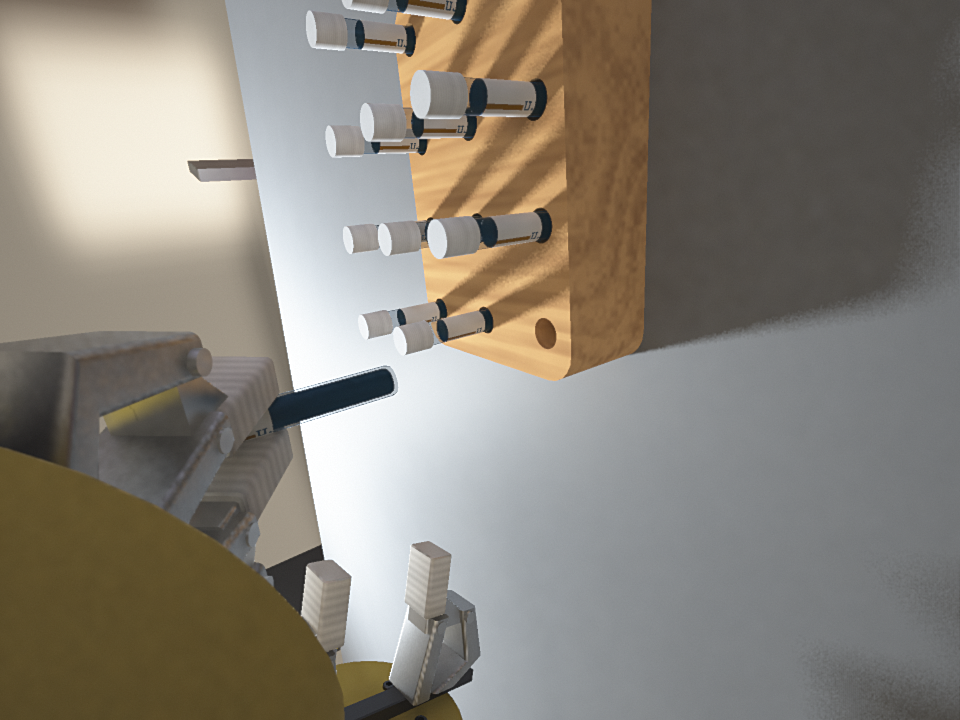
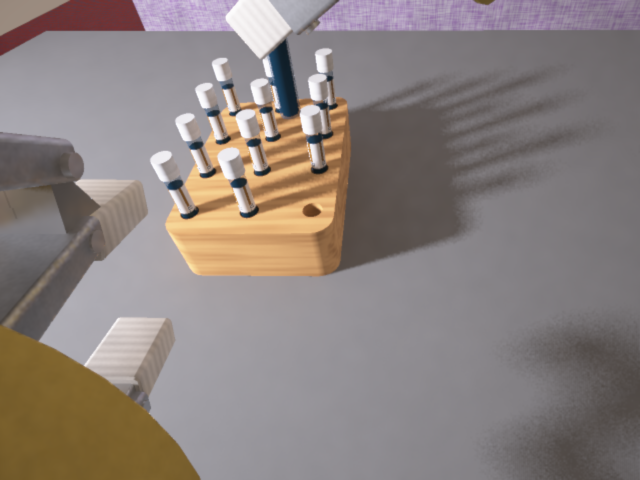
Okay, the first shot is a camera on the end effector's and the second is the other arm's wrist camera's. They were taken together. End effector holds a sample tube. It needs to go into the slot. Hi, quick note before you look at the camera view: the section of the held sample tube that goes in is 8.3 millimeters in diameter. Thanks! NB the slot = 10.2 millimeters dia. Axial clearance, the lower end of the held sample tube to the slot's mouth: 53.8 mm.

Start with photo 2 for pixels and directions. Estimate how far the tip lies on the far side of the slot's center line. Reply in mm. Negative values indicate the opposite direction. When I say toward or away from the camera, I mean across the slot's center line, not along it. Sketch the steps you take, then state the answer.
Photo 2: tip at (291, 114), slot at (312, 209)
Photo 1: tip at (391, 379), slot at (545, 333)
Let g be the gap along the axis, d the offset away from photo 2's camera, and s the offset to the right in photo 2
s ≈ -0.7 mm
In photo 2 it looks 39.1 mm out along the axis: 0.73 g + 0.68 d = 39.1
In photo 1 it looks 0.5 mm across the axis (down is positive): -1.0 d + 0.08 s = 0.5
Solving: g = 54.1 mm, d = -0.6 mm
Answer: -0.6
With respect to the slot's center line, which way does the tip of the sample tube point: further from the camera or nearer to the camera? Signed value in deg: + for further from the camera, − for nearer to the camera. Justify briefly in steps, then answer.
If it were straight, the sample tube would be seen about 61° from end-on
It's seen about 61° from end-on
Its rear end leans 61 - 61 = 0°
Answer: 0
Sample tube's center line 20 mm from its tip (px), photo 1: (316, 401)
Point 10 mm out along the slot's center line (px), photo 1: (521, 340)
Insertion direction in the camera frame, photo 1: [0.82, -0.26, 0.51]
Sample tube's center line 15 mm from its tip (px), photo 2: (283, 78)
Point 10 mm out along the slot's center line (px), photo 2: (309, 194)
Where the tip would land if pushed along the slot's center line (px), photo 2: (311, 210)
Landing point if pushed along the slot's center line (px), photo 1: (544, 335)
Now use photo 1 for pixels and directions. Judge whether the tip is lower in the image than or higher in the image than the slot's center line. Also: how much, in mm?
0.5 mm lower
